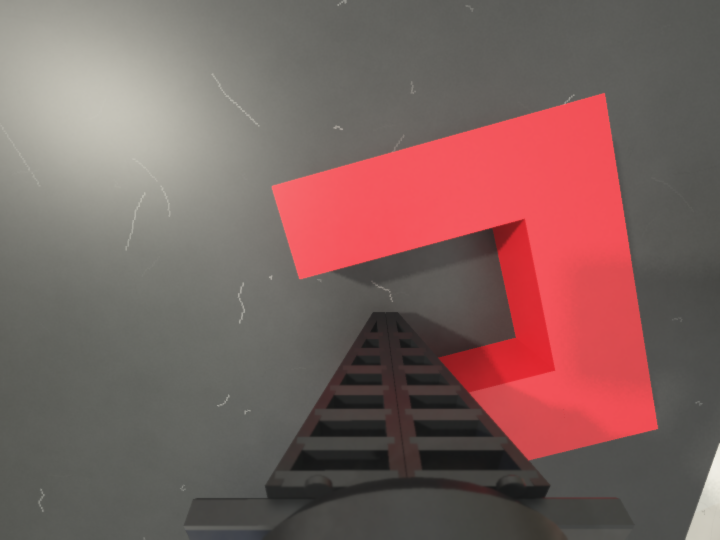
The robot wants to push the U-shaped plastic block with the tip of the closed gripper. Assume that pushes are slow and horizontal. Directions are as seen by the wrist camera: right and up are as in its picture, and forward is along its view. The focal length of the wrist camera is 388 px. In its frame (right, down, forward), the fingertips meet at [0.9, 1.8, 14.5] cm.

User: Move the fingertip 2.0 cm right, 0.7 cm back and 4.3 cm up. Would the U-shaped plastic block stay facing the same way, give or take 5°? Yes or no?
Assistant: No
